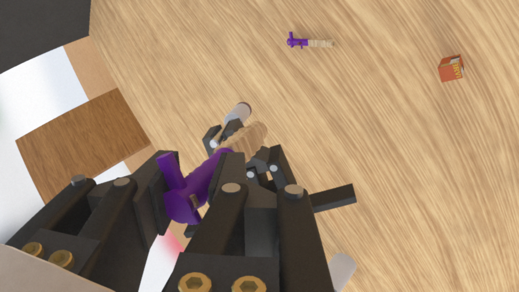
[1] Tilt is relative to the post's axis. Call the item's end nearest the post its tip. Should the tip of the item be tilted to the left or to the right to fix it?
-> The tip should be tilted to the left.
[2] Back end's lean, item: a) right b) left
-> b
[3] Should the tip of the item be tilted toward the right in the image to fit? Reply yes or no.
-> no
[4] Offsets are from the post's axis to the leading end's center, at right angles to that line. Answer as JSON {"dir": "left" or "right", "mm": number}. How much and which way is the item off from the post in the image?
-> {"dir": "right", "mm": 25.5}
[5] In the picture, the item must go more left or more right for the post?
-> More left
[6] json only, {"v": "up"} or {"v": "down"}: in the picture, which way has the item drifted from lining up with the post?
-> {"v": "up"}
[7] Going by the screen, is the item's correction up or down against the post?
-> The correction is down on the screen.
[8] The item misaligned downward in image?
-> No
